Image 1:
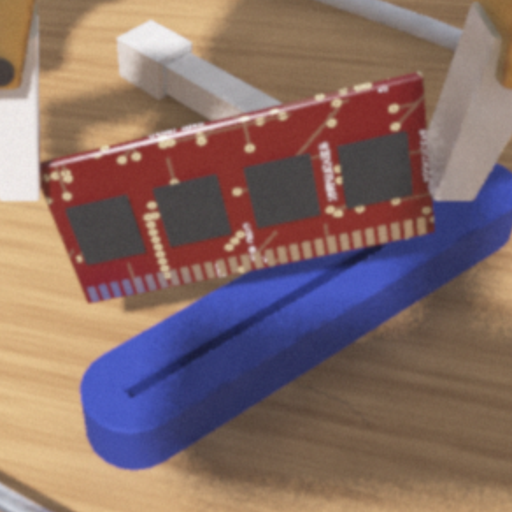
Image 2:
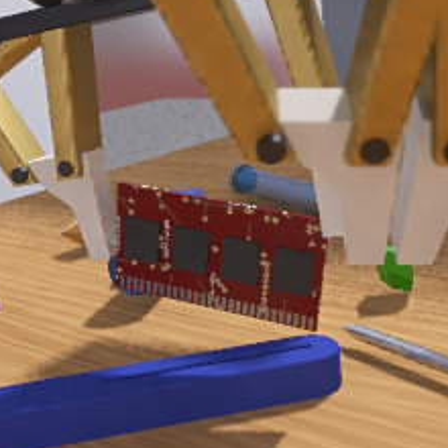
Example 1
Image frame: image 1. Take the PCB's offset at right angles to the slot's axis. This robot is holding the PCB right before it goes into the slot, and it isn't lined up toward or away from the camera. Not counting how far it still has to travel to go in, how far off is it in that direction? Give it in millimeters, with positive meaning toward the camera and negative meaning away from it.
+3 mm
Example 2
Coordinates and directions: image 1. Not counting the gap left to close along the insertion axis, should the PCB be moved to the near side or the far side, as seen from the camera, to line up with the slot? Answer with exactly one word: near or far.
far
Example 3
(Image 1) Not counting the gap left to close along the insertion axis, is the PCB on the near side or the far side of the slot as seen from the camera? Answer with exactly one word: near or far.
near
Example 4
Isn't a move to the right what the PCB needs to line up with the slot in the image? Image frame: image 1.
Yes
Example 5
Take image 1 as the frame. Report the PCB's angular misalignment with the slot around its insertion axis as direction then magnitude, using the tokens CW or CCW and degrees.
CW 31
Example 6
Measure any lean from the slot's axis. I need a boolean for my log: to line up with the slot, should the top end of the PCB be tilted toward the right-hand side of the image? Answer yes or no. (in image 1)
yes
